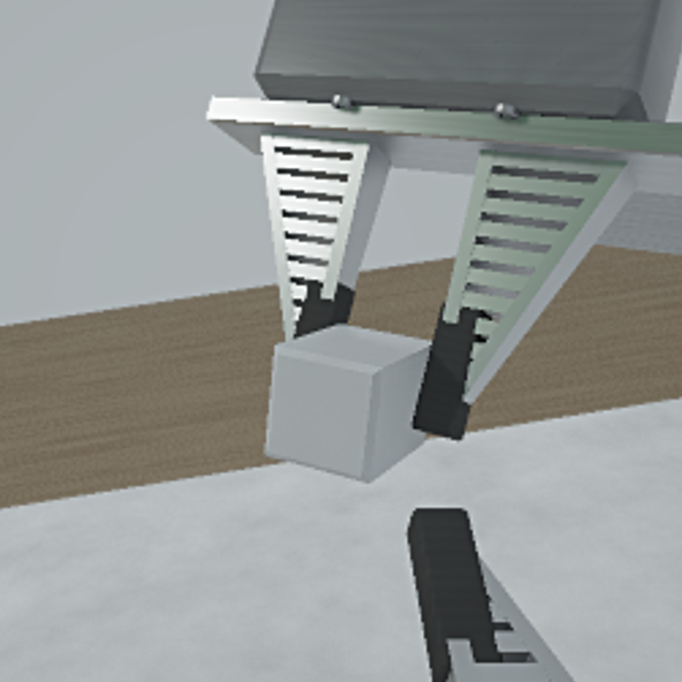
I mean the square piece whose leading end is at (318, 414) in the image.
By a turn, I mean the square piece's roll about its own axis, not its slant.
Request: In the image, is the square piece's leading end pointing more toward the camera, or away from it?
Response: toward
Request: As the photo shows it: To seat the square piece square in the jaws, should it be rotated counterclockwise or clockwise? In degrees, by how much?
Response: 0°
